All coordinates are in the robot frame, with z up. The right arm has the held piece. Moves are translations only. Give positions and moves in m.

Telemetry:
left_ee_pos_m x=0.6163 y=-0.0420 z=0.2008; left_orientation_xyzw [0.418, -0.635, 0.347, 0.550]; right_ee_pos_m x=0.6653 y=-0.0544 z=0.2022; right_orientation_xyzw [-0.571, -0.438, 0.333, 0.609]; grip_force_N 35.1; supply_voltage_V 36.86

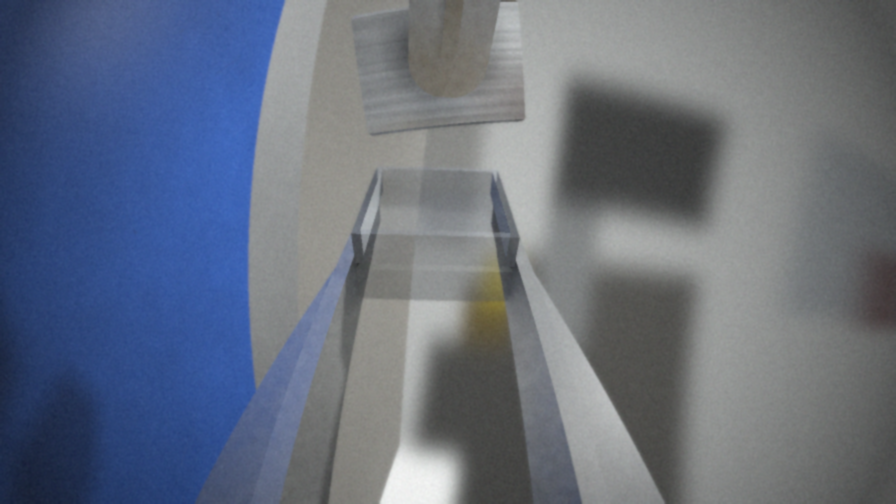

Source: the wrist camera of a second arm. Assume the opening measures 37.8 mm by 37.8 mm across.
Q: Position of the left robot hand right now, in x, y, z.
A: x=0.6163 y=-0.0420 z=0.2008
